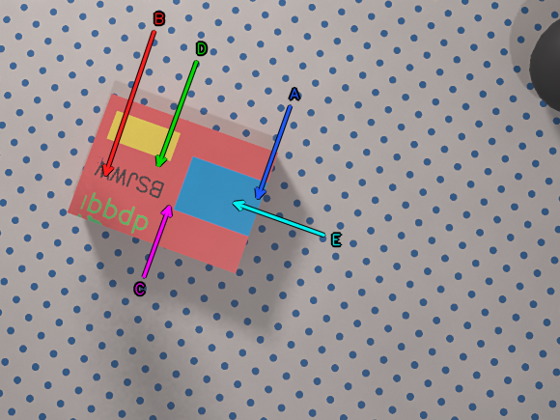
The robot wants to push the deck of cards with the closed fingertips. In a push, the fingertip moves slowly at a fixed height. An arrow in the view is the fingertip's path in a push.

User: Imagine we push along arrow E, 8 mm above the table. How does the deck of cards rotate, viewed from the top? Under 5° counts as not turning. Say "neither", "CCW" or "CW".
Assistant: neither
